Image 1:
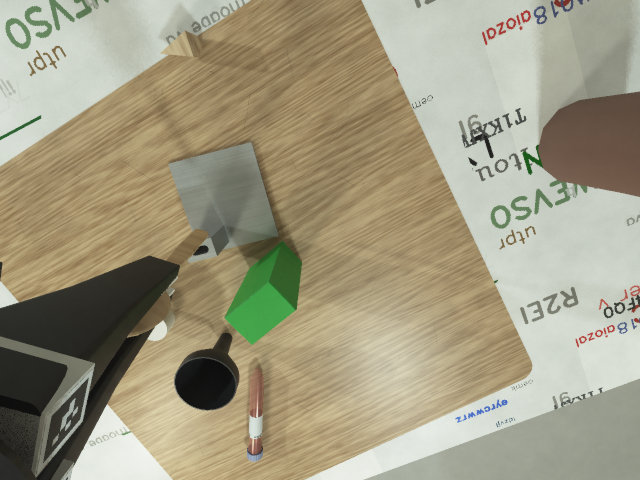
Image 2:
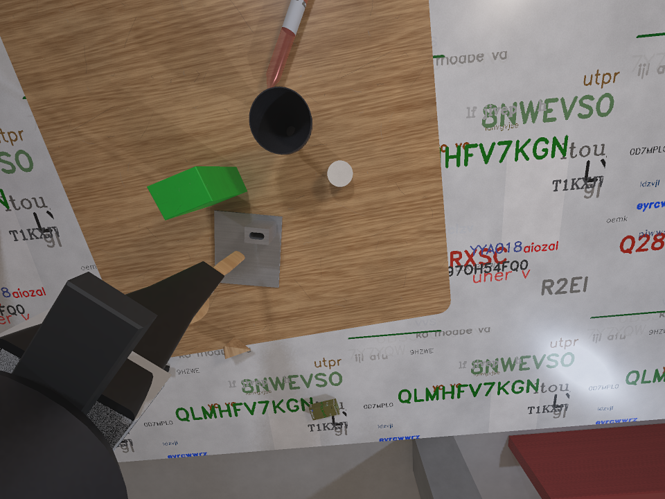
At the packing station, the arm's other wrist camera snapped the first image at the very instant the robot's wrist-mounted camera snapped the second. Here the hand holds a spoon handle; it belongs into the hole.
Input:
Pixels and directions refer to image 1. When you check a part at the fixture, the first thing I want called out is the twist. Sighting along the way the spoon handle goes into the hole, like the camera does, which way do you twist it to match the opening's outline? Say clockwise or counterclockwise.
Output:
counterclockwise
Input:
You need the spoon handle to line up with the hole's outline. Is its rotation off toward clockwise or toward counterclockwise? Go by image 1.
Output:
It's off toward clockwise.
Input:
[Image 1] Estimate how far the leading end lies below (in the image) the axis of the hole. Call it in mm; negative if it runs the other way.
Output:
-16.8
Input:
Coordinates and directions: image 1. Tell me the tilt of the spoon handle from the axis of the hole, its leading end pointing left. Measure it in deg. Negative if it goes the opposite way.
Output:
0.9
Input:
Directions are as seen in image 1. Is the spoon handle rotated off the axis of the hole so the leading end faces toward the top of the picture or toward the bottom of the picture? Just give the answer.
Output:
Up
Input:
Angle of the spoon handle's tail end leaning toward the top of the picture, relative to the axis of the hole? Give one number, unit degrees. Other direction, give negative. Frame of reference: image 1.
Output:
-3.1
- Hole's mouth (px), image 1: (199,250)
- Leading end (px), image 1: (202,231)
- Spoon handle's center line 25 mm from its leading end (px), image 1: (191,243)
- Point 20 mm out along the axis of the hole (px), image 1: (190,259)
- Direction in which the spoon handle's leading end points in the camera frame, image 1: [-0.03, -0.32, 0.95]
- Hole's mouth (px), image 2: (256,236)
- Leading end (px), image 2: (240,254)
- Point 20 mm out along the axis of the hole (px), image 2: (250,241)
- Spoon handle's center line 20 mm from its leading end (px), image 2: (233,260)
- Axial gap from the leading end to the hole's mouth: 10.5 mm
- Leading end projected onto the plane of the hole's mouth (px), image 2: (244,250)
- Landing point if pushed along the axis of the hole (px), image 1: (207,227)
